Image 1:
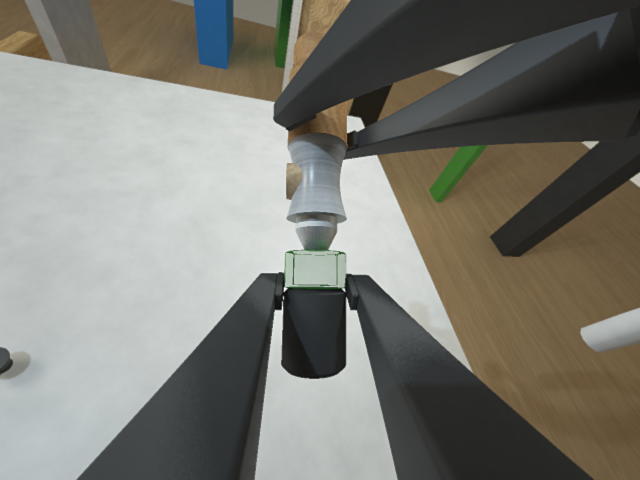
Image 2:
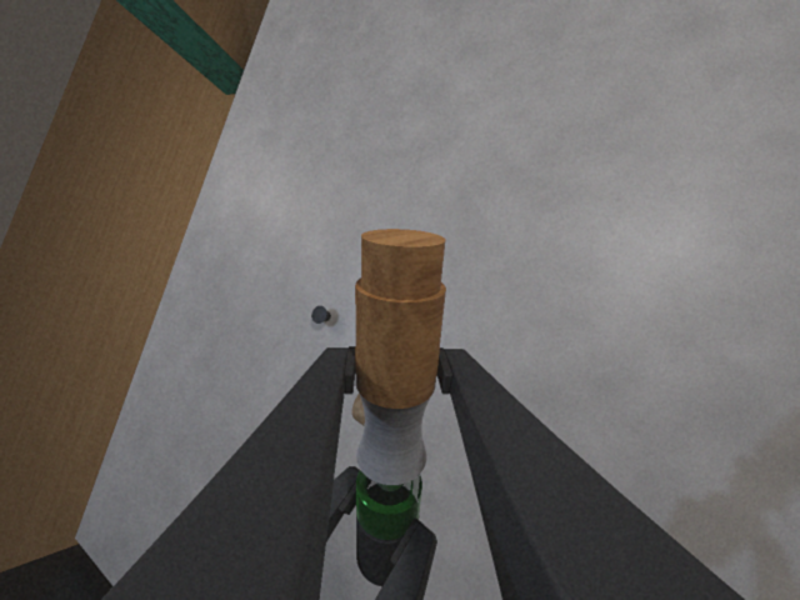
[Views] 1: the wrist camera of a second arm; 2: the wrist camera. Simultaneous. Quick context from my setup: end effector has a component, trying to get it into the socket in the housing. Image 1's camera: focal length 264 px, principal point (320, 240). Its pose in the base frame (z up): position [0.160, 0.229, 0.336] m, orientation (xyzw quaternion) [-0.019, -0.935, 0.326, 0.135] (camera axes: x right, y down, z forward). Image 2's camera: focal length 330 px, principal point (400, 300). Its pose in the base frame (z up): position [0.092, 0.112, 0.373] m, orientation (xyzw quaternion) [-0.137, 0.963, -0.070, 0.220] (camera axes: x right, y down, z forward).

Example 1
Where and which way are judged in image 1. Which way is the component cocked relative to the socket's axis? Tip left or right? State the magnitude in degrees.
0°

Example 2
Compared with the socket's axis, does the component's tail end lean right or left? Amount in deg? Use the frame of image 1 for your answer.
0°

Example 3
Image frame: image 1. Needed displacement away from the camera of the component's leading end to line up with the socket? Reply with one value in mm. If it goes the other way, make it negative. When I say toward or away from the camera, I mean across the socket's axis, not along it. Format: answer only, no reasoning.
-0.1

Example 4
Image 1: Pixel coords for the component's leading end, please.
(316, 250)

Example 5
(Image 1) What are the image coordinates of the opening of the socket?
(315, 252)

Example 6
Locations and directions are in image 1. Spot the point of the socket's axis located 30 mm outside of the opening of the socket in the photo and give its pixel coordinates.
(316, 181)

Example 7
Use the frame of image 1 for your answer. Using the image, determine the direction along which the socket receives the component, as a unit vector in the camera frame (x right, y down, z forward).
[-0.01, 0.99, -0.14]

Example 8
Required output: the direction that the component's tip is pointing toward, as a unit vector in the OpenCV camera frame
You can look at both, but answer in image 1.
[-0.01, 0.99, -0.15]

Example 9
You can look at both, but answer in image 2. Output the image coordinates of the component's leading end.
(390, 479)

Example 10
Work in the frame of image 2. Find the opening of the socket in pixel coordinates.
(389, 481)

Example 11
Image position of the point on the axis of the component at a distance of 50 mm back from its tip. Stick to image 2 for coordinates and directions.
(396, 365)

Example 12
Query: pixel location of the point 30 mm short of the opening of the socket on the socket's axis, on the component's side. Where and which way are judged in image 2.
(392, 418)

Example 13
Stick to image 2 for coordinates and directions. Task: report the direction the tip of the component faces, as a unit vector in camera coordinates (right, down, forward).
[-0.05, 0.92, 0.38]

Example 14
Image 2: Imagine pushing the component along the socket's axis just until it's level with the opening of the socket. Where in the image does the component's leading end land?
(390, 481)

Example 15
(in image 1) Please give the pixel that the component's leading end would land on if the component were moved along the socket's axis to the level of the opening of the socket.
(316, 252)

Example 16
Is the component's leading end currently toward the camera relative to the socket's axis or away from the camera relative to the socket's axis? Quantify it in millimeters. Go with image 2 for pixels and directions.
Toward, 0.1 mm
